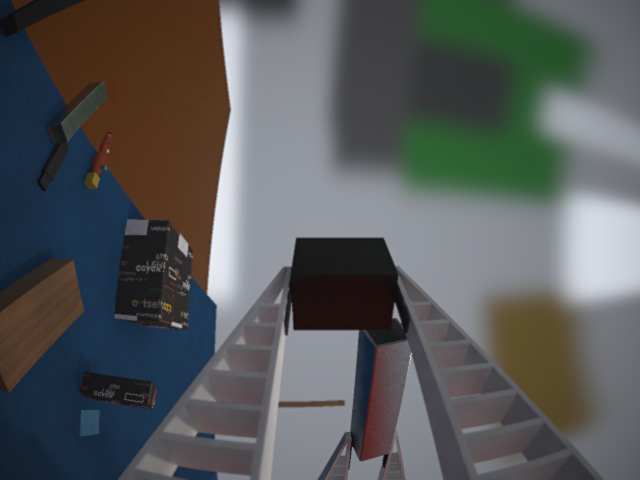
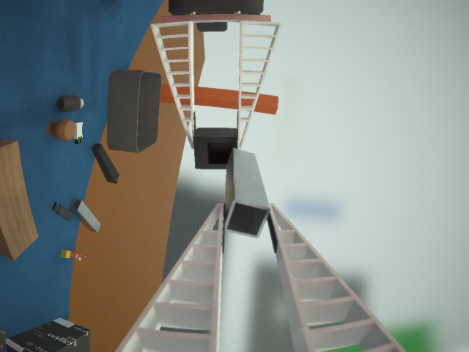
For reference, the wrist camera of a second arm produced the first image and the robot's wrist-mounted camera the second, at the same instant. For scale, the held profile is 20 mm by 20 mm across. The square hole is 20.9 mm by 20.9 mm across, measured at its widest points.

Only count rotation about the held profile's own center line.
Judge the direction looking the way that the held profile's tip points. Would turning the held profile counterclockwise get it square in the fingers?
yes
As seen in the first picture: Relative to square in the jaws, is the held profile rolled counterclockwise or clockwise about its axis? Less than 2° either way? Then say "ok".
counterclockwise
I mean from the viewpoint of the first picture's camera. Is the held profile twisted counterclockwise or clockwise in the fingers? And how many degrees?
counterclockwise, 16°
